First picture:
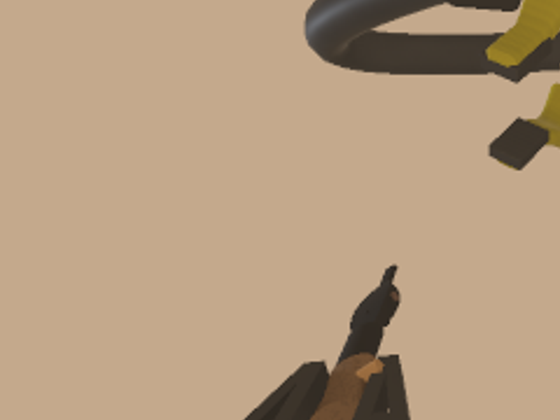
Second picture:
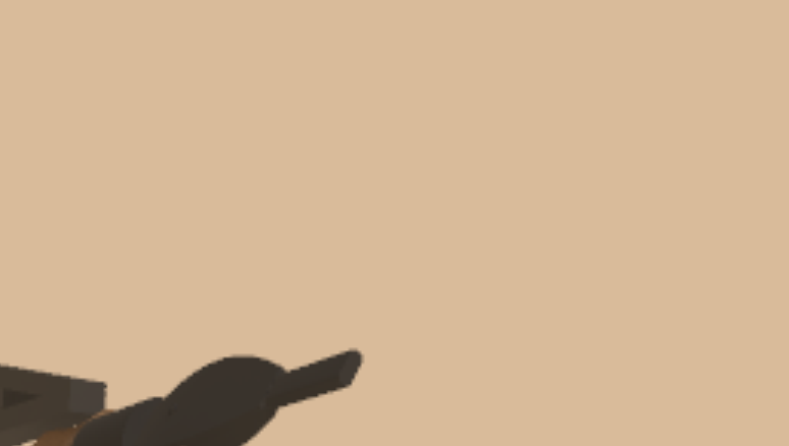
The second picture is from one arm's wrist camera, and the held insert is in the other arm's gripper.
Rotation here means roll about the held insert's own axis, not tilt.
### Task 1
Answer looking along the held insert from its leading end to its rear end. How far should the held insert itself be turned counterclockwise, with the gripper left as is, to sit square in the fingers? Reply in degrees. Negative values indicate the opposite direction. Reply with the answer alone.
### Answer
29
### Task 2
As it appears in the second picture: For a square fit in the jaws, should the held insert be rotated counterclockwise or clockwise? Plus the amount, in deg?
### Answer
29° counterclockwise
